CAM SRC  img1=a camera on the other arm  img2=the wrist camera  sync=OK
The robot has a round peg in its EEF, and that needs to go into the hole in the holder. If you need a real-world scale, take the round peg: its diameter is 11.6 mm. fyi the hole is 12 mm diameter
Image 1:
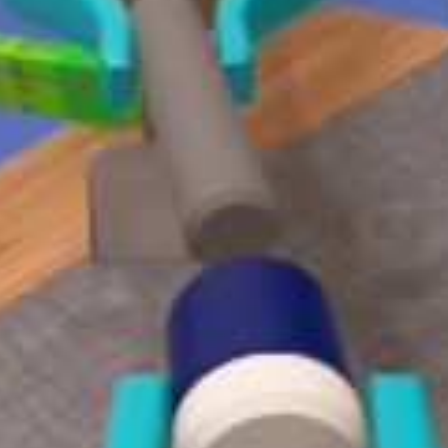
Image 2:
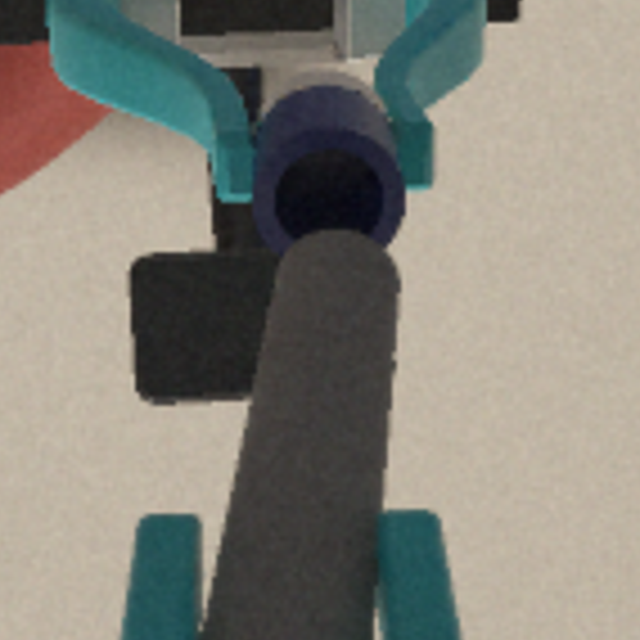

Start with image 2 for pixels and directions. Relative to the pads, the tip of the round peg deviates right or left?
right
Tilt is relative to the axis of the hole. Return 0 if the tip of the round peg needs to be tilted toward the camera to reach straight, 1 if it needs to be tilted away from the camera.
1
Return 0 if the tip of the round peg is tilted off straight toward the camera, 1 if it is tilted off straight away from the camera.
0
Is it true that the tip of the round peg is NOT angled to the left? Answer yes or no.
yes
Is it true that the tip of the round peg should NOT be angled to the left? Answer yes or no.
no
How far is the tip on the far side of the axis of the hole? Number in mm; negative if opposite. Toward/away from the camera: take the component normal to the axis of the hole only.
-1
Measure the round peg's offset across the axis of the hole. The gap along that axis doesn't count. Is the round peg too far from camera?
No
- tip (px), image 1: (235, 236)
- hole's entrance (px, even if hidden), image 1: (250, 330)
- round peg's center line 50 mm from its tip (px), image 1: (170, 45)
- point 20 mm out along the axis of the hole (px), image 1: (235, 238)
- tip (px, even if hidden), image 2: (339, 275)
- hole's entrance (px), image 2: (329, 201)
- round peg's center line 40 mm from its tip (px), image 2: (296, 572)
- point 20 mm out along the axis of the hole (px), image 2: (336, 275)
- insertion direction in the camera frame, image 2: [0.01, -0.40, 0.92]
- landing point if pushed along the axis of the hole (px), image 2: (330, 193)
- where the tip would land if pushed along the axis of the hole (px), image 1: (252, 338)
